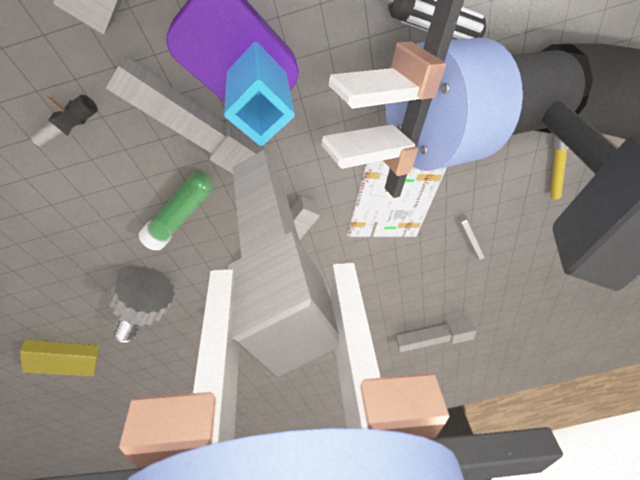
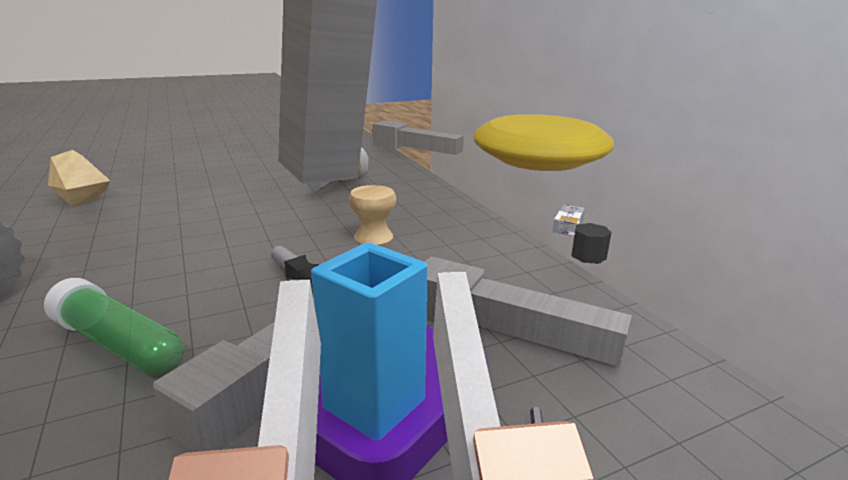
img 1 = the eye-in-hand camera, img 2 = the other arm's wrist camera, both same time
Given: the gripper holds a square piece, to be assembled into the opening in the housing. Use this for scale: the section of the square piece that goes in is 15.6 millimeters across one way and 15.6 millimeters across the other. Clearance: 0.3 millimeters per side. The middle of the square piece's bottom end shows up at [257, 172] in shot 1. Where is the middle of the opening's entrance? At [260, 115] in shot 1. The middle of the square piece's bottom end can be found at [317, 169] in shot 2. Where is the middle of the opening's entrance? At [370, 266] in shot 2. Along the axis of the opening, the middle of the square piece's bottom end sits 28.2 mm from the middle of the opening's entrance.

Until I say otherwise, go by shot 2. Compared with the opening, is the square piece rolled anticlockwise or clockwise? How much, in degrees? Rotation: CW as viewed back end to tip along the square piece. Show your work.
Across its tip, its midline runs from [289, 172] to [344, 167]
Matched to the opening, that would run from [294, 175] to [339, 164]
So it's rolled about 17° clockwise
Final answer: clockwise, 17°

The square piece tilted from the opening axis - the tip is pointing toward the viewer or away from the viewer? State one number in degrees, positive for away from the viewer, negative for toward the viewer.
4

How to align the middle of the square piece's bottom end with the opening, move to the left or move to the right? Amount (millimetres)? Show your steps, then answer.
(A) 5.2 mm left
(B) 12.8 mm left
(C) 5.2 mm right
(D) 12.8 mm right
Tip at [317, 169], opening at [370, 266]
Gap along the axis ≈ 28.2 mm
Pushed straight in, it lands at [324, 264]
Its miss has a component of 45.1 px to the left
Scale that way ≈ 3.52 px/mm
Offset = 45.1 / 3.52 = 12.8 mm
Final answer: D

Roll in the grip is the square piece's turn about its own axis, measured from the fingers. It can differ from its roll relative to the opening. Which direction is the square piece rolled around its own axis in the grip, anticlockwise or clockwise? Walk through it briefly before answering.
Across its tip, its midline runs from [289, 172] to [344, 167]
Square in the fingers, that would run from [287, 166] to [347, 172]
So it's rolled about 27° anticlockwise
Final answer: anticlockwise

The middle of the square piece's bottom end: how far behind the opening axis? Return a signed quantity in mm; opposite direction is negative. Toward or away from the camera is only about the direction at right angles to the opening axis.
3.0

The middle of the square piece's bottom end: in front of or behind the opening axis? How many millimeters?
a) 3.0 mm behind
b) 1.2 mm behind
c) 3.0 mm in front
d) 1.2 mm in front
a
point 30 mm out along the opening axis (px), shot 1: [262, 149]
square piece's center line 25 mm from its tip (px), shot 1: [263, 201]
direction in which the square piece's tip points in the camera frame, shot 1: [-0.22, -0.60, 0.77]
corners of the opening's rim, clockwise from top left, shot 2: [329, 268], [368, 249], [409, 264], [371, 286]
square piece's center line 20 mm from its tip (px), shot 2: [323, 93]
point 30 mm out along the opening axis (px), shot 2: [366, 164]
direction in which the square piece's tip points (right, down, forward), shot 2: [-0.16, 0.87, 0.46]
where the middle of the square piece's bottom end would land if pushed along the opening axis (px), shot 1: [255, 139]

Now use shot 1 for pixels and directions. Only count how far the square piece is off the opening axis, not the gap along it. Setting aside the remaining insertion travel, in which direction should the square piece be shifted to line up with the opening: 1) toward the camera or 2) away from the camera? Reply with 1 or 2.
1

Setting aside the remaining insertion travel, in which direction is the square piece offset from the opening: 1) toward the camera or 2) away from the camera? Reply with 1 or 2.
2
